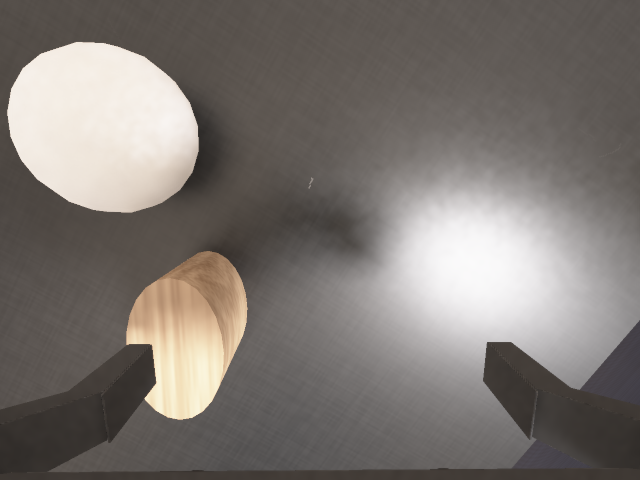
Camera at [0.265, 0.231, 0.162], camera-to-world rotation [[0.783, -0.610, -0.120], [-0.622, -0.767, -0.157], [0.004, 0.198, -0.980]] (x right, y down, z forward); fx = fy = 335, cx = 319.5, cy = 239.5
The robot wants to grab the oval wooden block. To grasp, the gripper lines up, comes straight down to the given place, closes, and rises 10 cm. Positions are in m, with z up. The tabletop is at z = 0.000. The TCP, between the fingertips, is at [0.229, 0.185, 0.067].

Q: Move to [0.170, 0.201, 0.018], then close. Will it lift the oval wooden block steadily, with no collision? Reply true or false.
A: true
